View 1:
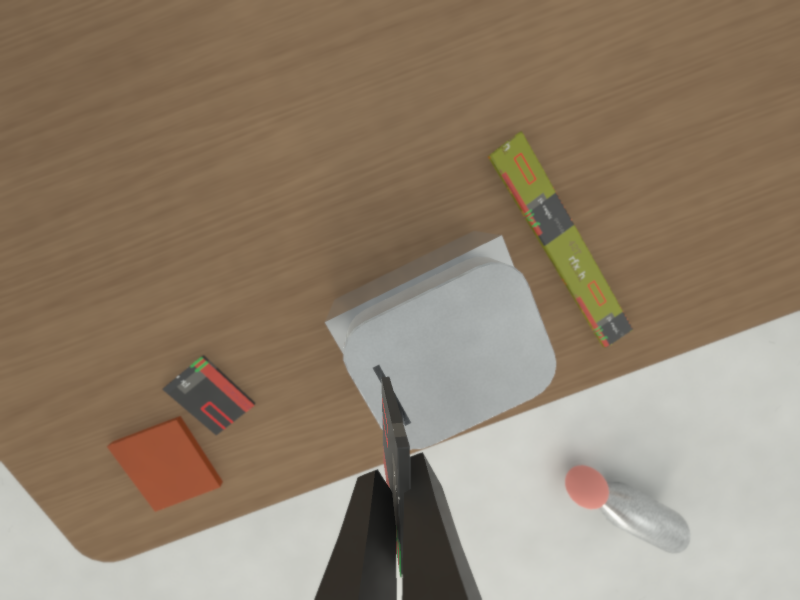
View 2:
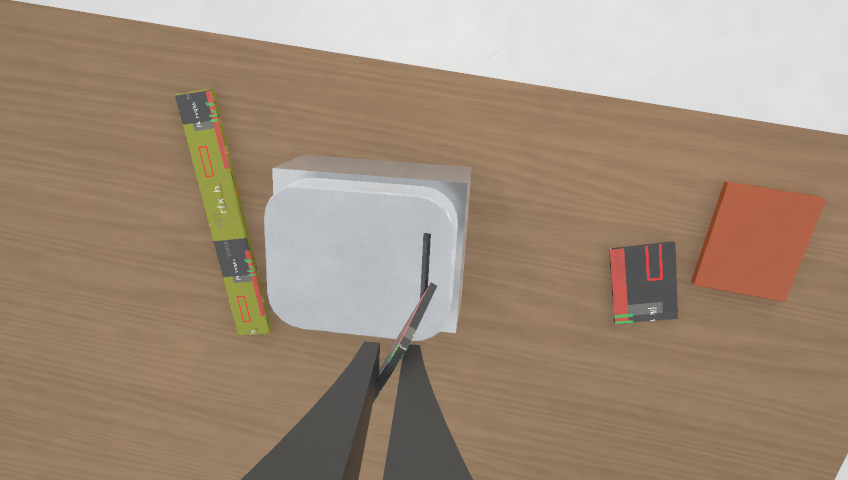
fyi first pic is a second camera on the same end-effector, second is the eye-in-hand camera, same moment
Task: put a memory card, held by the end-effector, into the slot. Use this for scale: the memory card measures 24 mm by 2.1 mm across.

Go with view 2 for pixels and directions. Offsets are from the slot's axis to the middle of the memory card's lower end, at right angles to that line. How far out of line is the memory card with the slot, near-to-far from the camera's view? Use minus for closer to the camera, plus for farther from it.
+5.9 mm
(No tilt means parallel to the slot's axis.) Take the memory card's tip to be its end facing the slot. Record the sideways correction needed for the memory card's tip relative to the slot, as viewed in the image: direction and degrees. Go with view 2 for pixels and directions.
Left, 4°
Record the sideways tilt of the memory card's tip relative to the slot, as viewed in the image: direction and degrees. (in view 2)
Right, 4°
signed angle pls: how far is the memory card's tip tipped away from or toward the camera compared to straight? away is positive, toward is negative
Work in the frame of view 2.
-6°
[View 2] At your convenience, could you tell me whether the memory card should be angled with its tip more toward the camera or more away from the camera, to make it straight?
Away
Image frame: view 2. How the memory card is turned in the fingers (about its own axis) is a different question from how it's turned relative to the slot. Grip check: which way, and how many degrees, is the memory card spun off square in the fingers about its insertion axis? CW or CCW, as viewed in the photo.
CW 25°
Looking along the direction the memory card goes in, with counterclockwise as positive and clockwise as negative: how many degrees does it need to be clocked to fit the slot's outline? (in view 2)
25°
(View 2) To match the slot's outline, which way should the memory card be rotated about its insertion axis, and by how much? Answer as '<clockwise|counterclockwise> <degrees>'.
counterclockwise 25
